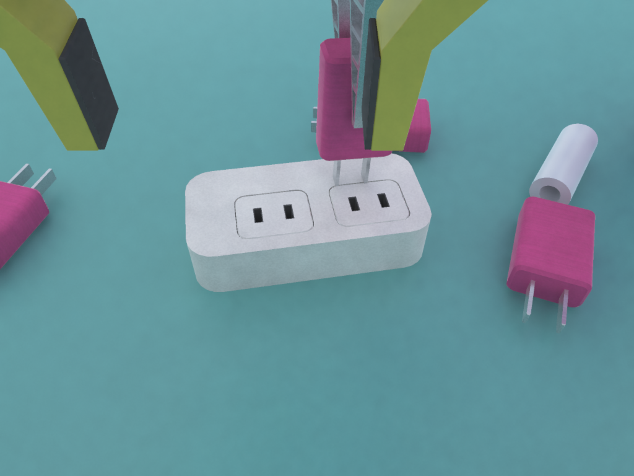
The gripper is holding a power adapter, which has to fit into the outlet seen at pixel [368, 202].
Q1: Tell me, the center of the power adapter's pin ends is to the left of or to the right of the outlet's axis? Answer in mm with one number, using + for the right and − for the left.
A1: -8.8
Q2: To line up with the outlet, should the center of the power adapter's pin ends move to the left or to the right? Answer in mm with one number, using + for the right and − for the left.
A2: 8.8
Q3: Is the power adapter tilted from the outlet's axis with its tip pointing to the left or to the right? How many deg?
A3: Left, 2°
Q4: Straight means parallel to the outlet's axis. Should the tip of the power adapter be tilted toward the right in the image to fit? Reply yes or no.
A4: yes
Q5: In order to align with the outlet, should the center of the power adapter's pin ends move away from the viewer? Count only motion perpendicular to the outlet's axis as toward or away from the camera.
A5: No
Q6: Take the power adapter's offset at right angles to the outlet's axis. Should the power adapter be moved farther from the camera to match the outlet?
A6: No
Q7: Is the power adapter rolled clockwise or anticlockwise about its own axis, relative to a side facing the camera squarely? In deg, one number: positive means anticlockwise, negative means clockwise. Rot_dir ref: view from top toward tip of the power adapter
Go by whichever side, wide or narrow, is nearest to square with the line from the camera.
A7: 16
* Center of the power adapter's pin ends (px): (349, 180)
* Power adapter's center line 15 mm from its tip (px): (352, 153)
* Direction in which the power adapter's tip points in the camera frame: [-0.04, 0.68, 0.74]
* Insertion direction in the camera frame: [-0.01, 0.66, 0.75]
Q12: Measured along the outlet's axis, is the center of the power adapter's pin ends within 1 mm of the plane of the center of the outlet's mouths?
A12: Yes
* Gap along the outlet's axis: 0.4 mm
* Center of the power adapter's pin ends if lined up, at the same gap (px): (368, 201)
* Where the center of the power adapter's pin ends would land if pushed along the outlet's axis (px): (349, 181)
